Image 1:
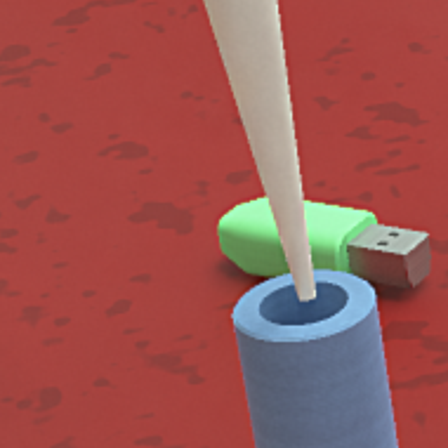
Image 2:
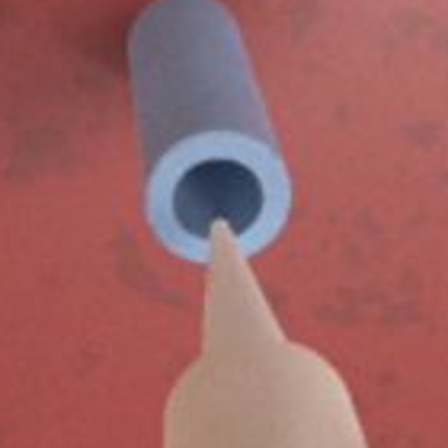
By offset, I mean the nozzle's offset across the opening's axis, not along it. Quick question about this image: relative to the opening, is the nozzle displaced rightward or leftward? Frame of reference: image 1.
It's displaced rightward.
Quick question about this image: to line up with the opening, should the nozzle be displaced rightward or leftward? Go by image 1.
It should be displaced leftward.
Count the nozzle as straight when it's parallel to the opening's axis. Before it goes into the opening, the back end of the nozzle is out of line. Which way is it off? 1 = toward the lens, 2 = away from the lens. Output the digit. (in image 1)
2
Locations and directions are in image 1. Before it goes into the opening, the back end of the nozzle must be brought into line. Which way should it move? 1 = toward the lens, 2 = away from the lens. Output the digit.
1
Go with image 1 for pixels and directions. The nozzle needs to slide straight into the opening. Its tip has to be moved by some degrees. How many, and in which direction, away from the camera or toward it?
7 degrees, away from the camera.
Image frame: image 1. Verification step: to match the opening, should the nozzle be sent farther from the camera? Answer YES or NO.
YES
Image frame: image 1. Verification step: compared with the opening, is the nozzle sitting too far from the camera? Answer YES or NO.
NO
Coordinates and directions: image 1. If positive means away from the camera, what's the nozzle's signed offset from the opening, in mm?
-2.8 mm
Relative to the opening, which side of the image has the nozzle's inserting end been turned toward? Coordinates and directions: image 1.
Right
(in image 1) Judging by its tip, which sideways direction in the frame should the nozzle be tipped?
Left
